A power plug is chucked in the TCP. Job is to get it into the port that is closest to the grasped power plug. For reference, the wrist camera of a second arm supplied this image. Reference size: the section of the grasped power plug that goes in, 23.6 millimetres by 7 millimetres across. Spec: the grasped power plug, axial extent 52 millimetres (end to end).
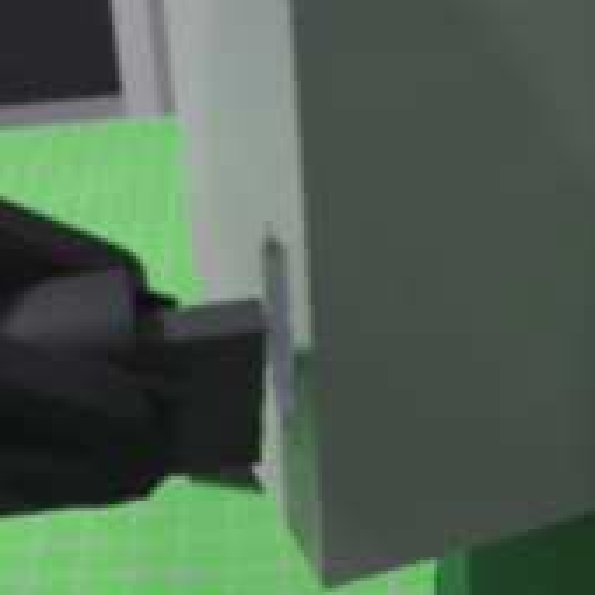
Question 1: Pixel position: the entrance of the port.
x=279, y=336
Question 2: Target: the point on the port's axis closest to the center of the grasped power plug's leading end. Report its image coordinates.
x=245, y=343
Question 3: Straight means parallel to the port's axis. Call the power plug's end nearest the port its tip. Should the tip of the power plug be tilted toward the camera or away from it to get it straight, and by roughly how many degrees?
Away from the camera, 6°
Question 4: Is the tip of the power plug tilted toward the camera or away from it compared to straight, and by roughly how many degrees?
Toward the camera, 6°
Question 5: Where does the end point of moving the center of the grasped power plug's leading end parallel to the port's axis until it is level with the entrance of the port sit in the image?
x=294, y=367
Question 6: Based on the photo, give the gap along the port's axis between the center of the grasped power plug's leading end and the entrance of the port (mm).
3.9
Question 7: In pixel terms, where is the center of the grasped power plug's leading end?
x=259, y=375
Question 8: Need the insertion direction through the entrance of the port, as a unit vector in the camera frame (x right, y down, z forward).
[0.95, -0.23, 0.20]
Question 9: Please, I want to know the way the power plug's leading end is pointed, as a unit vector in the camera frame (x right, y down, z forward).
[0.99, -0.13, 0.10]
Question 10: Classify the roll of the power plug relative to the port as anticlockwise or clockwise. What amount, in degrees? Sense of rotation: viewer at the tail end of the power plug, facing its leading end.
21 deg clockwise
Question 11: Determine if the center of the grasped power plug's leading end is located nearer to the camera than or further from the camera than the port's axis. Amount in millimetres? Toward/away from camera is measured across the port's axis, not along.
3.0 mm nearer
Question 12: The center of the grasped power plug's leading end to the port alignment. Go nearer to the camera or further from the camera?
Further
